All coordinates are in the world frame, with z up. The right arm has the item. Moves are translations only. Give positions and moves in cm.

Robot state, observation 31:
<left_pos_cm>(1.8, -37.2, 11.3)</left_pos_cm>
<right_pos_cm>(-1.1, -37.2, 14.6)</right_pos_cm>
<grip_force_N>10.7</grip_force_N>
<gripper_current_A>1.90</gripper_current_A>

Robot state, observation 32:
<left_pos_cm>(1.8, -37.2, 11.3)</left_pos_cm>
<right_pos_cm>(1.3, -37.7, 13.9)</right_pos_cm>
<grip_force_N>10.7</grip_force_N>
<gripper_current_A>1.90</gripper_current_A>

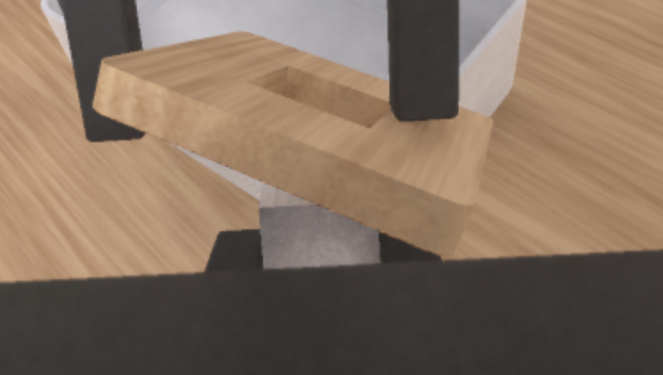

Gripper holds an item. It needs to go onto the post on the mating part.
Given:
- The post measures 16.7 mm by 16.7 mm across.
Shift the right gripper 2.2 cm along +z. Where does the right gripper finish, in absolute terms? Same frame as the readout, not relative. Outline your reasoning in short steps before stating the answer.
Now at (1.3, -37.7, 13.9)
Move by (0.0, 0.0, 2.2)
x: 1.3 + 0.0 = 1.3
y: -37.7 + 0.0 = -37.7
z: 13.9 + 2.2 = 16.1
So: (1.3, -37.7, 16.1)
